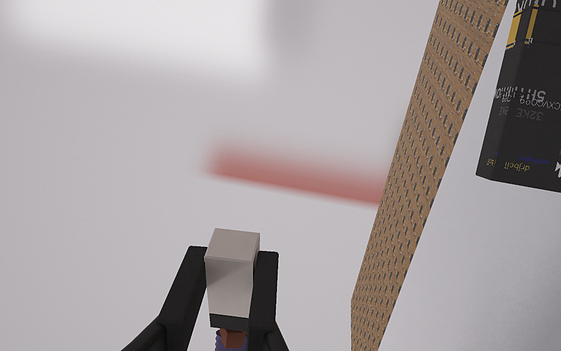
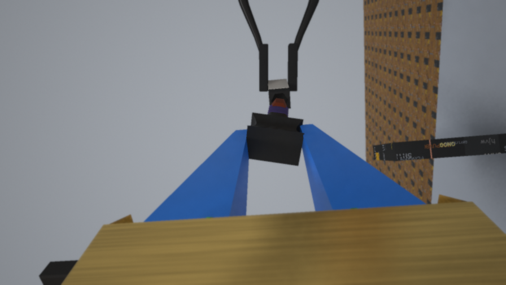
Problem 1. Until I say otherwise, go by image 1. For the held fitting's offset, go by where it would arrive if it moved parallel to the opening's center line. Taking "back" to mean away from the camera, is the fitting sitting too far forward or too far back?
too far back
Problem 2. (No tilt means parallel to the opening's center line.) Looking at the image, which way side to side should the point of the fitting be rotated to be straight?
Left
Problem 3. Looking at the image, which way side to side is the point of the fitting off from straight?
Right
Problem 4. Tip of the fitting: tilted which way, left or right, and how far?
5° to the right
